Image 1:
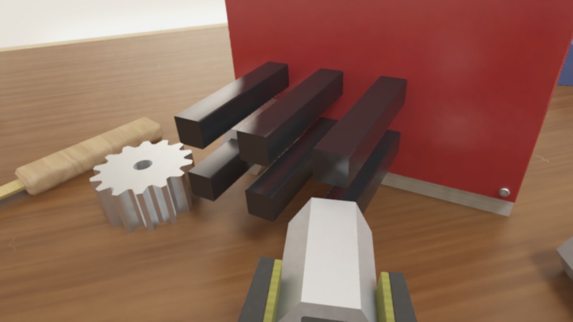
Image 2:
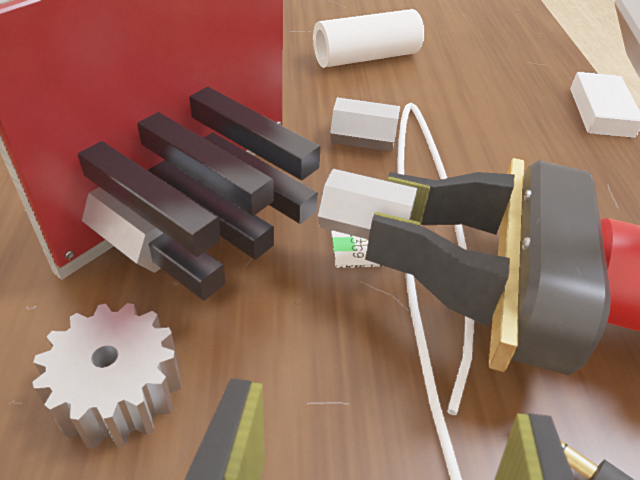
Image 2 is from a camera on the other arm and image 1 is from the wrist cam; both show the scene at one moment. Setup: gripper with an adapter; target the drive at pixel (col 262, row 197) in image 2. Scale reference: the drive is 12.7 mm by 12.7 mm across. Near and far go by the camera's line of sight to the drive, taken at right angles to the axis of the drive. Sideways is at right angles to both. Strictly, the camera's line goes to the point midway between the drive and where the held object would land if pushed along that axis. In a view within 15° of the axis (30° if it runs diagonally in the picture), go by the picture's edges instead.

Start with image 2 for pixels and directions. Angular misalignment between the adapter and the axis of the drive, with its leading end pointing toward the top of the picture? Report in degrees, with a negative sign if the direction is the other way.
-17
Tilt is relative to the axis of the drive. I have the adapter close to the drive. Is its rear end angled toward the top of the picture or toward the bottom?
Top
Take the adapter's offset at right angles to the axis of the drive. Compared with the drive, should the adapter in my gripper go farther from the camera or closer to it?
It should go closer to the camera.
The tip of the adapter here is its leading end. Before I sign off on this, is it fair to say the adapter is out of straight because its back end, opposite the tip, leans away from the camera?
Yes
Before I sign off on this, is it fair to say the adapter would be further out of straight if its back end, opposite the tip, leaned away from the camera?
Yes
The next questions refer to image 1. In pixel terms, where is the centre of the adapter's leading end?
[329, 226]
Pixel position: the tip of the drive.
[252, 149]
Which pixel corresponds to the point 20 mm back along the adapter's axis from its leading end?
[328, 274]
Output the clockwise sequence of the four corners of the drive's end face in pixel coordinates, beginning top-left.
[236, 130], [265, 137], [269, 167], [240, 159]
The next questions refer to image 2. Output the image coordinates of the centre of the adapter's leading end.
[326, 198]
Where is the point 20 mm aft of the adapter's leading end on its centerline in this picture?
[368, 208]
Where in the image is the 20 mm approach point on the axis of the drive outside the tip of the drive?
[300, 220]
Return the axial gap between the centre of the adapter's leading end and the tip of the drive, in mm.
7
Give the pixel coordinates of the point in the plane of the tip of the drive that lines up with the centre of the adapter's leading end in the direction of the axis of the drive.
[313, 191]
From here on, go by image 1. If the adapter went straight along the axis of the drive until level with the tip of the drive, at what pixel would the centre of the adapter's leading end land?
[338, 213]
